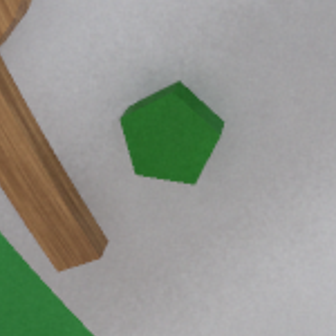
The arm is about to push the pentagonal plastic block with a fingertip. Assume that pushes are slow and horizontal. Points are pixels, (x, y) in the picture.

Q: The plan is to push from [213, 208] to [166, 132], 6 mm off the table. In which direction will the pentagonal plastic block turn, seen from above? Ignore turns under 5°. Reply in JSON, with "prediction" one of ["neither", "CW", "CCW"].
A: {"prediction": "neither"}
